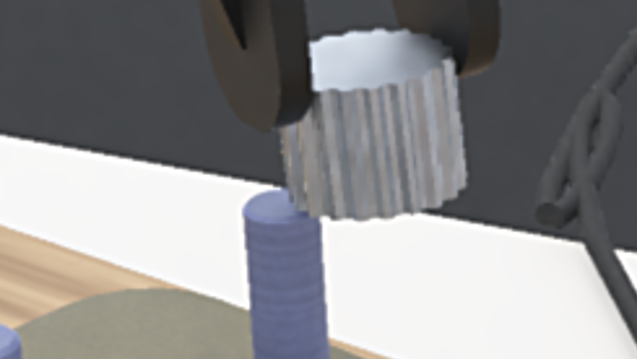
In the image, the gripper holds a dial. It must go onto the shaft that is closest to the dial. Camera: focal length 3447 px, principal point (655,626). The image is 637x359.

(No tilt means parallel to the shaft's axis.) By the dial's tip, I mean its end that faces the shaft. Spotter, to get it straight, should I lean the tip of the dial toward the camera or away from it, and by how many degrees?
Away from the camera, 4°
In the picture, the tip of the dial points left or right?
right
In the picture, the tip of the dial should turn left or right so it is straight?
left
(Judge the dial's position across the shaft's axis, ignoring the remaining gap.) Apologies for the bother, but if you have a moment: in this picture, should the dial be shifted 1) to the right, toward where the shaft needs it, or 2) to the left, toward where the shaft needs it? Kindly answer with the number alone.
2
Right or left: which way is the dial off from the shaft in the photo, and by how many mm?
Right, 9.4 mm
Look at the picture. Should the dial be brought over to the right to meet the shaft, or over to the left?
left
